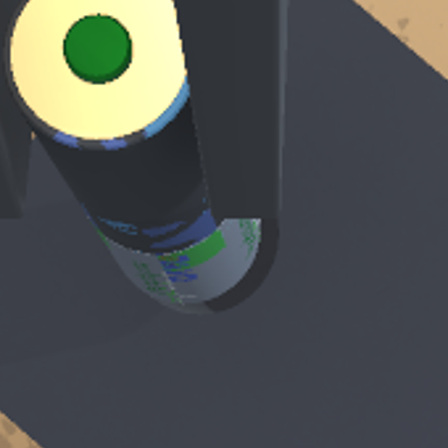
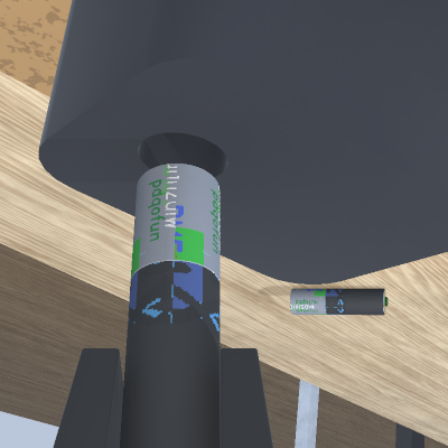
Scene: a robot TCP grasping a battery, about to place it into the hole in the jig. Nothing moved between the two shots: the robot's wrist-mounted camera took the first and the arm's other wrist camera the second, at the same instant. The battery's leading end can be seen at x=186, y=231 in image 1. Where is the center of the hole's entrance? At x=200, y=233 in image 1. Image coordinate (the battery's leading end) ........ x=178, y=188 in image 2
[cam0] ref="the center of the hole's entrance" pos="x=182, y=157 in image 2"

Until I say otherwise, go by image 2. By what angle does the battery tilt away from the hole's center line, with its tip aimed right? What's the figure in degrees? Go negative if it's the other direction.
-5

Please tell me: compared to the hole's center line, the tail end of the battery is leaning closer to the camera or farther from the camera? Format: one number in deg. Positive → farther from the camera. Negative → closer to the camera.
-11

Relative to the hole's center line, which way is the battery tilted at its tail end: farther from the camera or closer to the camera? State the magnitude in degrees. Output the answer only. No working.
Closer, 11 degrees
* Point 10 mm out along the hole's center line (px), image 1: x=175, y=224
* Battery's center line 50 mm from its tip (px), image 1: x=99, y=52
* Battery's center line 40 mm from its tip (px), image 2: x=171, y=405
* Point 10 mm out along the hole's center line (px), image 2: x=175, y=208
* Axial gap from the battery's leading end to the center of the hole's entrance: 6.0 mm
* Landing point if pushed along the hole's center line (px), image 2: x=182, y=158
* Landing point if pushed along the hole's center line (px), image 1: x=200, y=236

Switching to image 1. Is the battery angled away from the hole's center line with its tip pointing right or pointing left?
Left

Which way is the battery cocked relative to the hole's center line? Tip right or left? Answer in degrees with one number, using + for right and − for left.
-6
